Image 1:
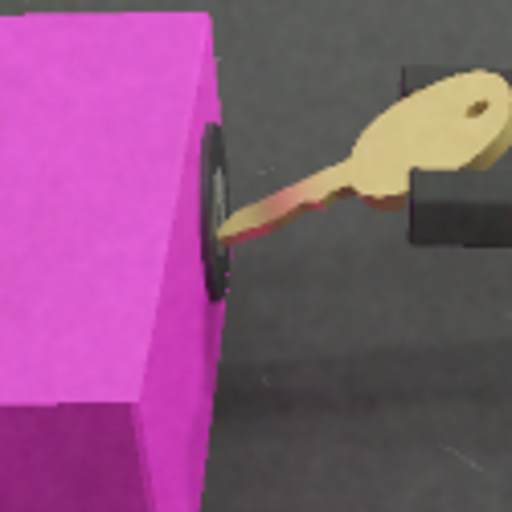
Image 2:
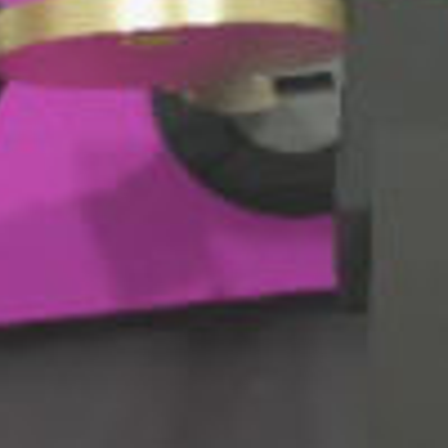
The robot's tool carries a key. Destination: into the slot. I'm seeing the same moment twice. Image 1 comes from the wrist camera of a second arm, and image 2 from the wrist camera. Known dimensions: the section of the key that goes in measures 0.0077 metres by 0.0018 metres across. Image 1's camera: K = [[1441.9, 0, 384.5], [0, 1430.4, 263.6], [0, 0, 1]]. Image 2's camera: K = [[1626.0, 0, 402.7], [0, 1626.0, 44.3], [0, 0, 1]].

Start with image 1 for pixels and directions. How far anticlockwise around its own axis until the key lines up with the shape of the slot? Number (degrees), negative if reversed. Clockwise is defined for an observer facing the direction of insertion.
1.0
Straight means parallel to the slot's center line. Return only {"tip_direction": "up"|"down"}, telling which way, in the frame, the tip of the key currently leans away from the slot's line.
{"tip_direction": "down"}
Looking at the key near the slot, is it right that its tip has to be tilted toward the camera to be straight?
Yes
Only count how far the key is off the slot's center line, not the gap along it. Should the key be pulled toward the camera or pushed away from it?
pushed
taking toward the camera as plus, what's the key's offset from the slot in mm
+3.9 mm
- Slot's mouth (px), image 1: (219,212)
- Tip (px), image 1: (221,238)
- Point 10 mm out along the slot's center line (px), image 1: (285,211)
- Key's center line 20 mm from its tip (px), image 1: (336,184)
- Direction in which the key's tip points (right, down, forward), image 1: [-0.88, 0.40, 0.27]
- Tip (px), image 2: (237,103)
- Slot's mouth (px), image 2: (293,85)
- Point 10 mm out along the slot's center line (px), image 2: (286,121)
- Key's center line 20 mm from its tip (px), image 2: (204,72)
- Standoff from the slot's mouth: 0.5 mm
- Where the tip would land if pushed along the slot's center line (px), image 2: (238,101)
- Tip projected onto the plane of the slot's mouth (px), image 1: (217,238)
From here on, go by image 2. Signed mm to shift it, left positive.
-4.7 mm
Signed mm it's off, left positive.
4.7 mm
